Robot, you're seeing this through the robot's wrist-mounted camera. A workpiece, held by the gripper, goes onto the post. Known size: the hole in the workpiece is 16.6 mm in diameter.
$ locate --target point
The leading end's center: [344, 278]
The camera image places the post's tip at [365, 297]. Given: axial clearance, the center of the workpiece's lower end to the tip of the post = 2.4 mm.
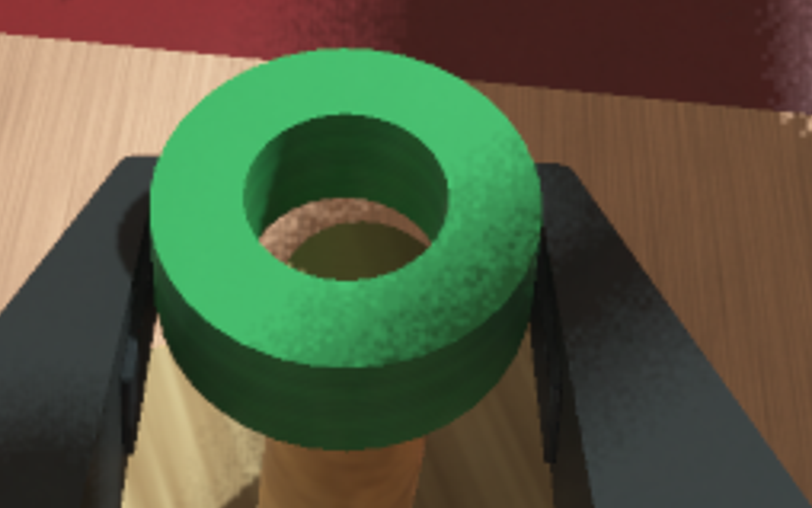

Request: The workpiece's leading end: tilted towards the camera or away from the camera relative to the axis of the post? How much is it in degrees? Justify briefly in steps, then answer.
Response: If it were straight, the workpiece would be seen about 32° from end-on
It's seen about 37° from end-on
Its top leans 37 - 32 = 5° away from the camera, so its leading end points towards the camera
Answer: towards, 5°
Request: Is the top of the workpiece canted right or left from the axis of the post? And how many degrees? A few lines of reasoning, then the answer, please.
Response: Leading end at [344, 278]
10 mm back along its center line: [346, 199]
If it were straight, that would be at [353, 208]
The difference has a component of 8.7 px left
At about 12.47 px/mm, that's 8.7 / 12.47 = 0.7 mm
Its top leans asin(0.7 / 10) = 4° that way, so its leading end points right
Answer: left, 4°
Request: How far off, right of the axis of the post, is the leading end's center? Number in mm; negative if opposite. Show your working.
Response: Leading end at [344, 278], post at [365, 297]
Gap along the axis ≈ 2.4 mm
Pushed straight on, it lands at [342, 294]
Its miss has a component of 23.8 px left
Scale that way ≈ 11.86 px/mm
Offset = 23.8 / 11.86 = 2.0 mm
Answer: -2.0
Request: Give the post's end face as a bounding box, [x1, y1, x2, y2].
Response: [277, 221, 452, 380]
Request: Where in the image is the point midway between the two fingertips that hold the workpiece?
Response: [346, 186]
